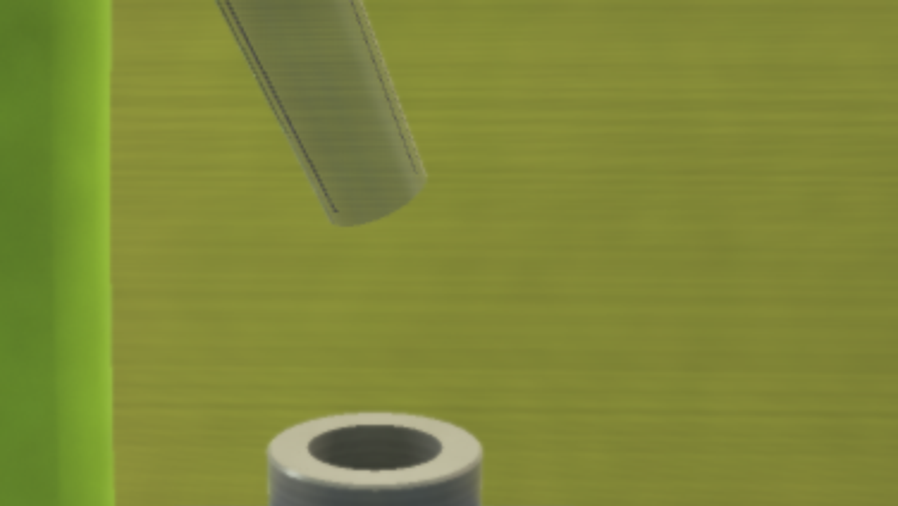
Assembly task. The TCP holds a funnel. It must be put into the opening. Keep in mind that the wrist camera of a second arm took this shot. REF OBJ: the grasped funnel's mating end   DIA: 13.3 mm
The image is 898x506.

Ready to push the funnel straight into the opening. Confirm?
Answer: No. Swing the funnel's back end 23 degrees right and 13 degrees to the far side, pivoting on its leading end. Then push it straight in.
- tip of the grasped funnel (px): [377, 196]
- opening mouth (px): [374, 446]
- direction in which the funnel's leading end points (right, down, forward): [0.38, 0.73, 0.57]
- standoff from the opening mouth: 26.4 mm
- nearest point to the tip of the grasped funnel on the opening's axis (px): [374, 196]
